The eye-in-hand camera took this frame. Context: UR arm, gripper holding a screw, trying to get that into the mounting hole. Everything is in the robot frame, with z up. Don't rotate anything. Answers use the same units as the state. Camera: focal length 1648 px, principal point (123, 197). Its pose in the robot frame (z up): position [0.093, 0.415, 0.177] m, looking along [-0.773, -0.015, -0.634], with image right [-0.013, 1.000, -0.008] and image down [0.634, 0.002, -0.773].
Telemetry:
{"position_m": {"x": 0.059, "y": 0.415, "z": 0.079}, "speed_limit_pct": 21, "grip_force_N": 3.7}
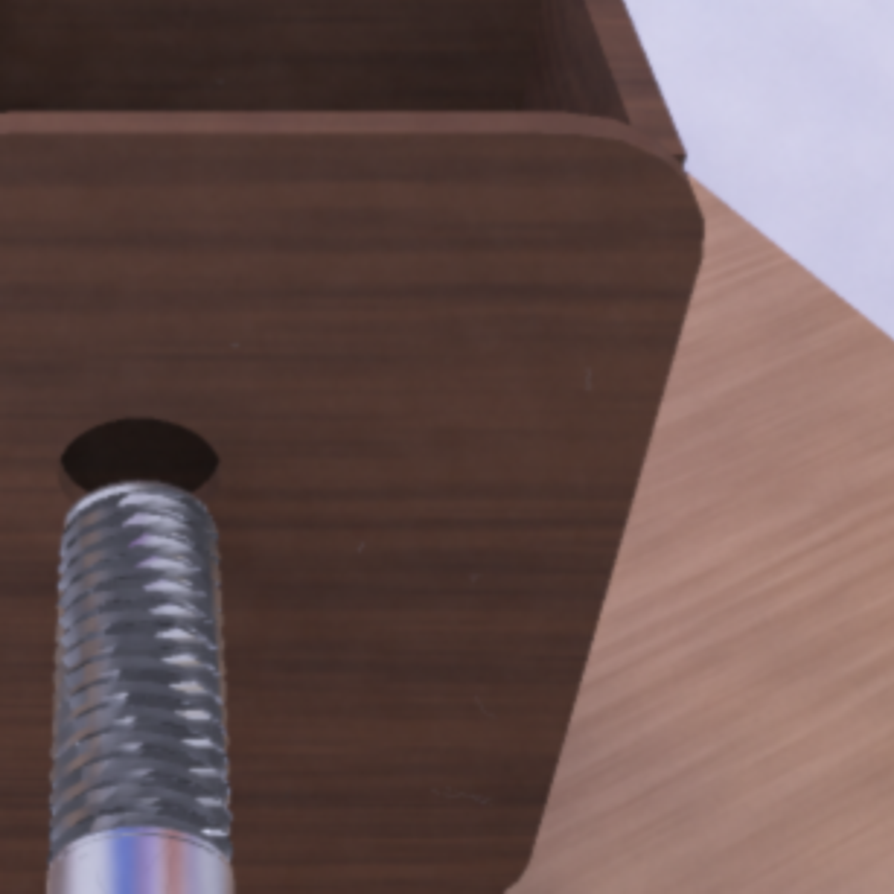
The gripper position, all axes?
{"x": 0.059, "y": 0.415, "z": 0.079}
